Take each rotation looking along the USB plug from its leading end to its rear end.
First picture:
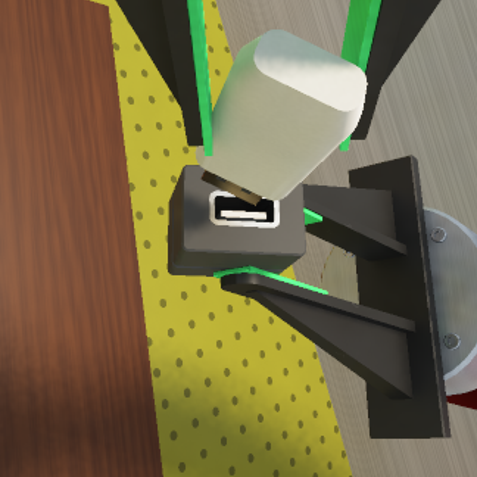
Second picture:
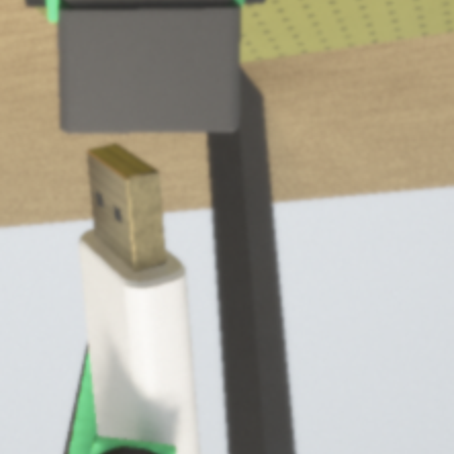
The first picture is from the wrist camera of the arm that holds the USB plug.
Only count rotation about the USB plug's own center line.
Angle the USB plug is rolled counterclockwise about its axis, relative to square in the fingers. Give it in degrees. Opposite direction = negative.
+25.4
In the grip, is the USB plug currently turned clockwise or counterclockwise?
counterclockwise
